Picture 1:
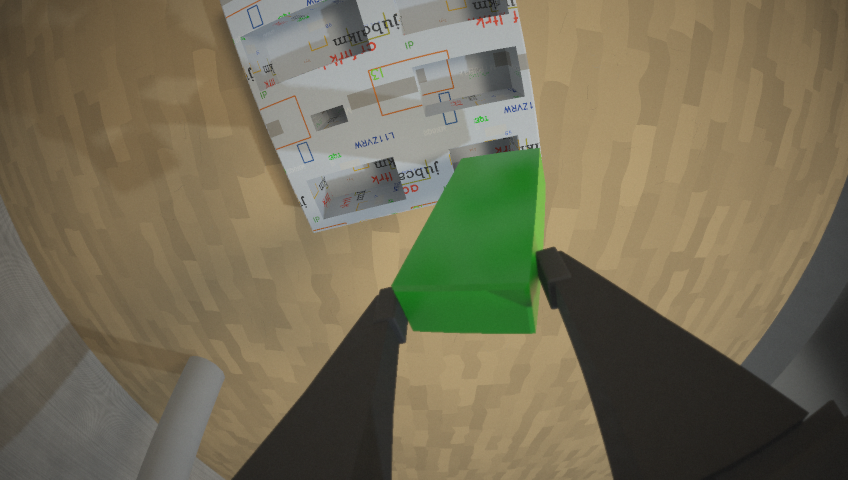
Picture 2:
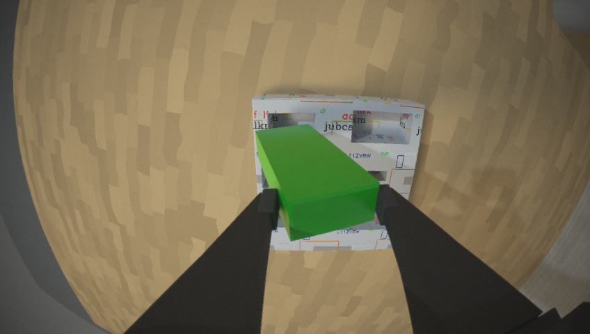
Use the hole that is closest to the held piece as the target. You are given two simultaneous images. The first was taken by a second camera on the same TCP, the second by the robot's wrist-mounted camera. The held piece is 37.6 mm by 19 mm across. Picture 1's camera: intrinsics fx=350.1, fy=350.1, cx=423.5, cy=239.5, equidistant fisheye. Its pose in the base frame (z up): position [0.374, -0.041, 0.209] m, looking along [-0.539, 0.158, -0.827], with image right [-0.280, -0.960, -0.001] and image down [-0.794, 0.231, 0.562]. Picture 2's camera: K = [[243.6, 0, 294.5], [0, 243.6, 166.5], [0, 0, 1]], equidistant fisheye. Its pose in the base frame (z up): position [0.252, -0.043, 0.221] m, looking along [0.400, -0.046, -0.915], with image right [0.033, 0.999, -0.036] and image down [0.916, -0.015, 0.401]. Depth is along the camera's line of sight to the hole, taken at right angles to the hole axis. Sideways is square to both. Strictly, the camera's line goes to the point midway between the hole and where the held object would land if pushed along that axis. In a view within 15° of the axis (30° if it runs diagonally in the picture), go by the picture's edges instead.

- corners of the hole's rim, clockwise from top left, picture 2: (267, 113), (315, 113), (314, 137), (268, 136)
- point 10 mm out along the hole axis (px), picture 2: (290, 128)
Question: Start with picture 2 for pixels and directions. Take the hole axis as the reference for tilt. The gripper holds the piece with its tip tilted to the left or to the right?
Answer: The tip is tilted to the left.
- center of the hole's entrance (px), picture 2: (291, 125)
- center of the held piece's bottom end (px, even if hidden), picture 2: (282, 139)
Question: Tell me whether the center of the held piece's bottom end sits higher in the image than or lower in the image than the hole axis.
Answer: lower
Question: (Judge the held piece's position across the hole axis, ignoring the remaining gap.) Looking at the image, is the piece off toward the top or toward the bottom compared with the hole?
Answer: It's off toward the bottom of the image.
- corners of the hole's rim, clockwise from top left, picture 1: (448, 150), (517, 135), (521, 167), (456, 181)
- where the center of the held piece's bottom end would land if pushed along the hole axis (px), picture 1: (493, 150)
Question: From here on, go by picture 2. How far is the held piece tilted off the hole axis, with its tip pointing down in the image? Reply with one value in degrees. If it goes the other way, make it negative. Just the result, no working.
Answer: -1
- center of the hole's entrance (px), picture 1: (486, 158)
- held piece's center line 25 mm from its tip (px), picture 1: (497, 194)
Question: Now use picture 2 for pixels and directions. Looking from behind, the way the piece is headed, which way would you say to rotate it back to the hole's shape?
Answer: Clockwise.
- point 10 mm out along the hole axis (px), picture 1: (489, 165)
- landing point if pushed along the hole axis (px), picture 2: (285, 129)
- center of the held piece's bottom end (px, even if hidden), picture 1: (504, 170)
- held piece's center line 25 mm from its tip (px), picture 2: (291, 152)
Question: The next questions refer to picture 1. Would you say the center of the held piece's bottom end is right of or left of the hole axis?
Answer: right
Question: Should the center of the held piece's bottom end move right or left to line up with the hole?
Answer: left
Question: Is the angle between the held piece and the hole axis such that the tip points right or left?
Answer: right
